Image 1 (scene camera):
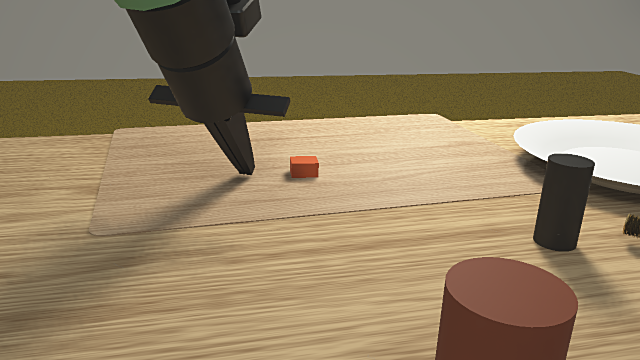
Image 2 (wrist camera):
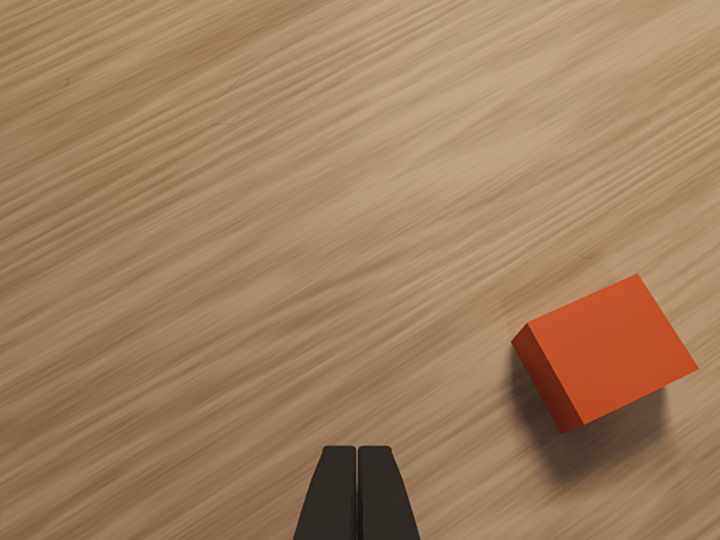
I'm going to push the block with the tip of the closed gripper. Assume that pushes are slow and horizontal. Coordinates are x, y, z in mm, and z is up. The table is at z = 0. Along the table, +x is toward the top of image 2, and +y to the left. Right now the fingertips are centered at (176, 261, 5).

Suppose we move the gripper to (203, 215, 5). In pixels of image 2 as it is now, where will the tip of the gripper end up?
(576, 339)

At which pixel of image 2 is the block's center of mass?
(599, 354)

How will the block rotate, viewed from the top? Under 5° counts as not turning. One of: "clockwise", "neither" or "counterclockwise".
clockwise
